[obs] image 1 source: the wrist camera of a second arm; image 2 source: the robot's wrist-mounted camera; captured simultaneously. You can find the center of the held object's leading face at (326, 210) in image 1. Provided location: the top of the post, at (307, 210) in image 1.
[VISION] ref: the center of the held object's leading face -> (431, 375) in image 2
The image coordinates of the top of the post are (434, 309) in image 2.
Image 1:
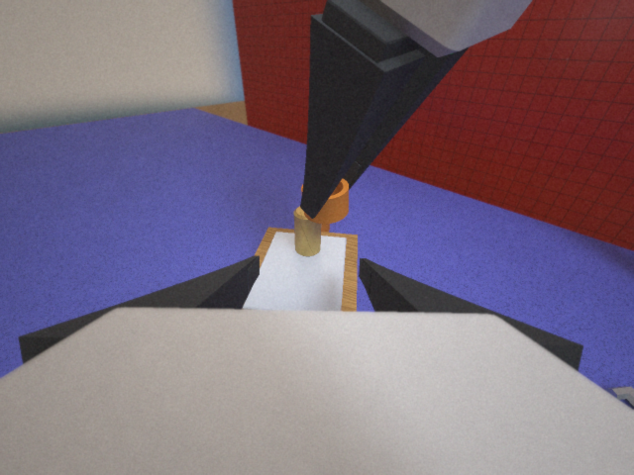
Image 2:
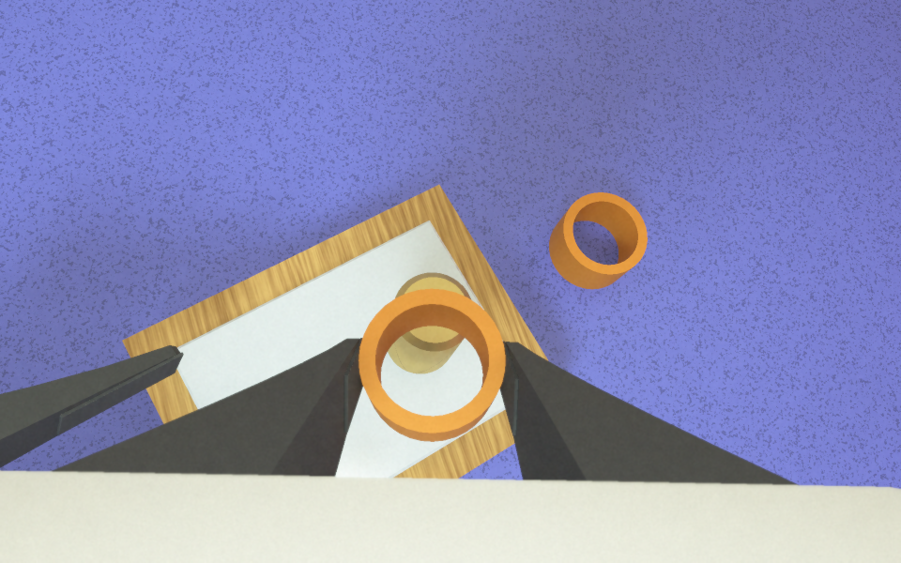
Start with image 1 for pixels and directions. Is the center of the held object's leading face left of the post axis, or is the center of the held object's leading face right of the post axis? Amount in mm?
Right, 14.6 mm
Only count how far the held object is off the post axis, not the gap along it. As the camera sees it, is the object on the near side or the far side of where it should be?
the near side
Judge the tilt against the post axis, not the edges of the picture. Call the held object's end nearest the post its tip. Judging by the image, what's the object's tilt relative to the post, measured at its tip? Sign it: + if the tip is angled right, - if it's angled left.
5°
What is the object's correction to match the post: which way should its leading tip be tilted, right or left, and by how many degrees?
Left, 5 degrees
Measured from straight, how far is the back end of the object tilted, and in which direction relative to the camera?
4°, toward the camera
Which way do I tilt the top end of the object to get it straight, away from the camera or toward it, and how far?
Away from the camera, 4 degrees
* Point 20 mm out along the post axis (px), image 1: (307, 187)
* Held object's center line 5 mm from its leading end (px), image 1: (325, 205)
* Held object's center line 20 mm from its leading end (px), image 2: (432, 359)
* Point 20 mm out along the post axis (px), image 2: (444, 289)
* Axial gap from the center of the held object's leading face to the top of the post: 7.7 mm
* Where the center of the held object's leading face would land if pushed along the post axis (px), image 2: (428, 379)
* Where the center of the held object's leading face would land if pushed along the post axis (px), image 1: (325, 219)
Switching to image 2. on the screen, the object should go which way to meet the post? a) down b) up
b
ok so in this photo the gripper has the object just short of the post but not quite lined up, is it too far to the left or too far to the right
too far to the left
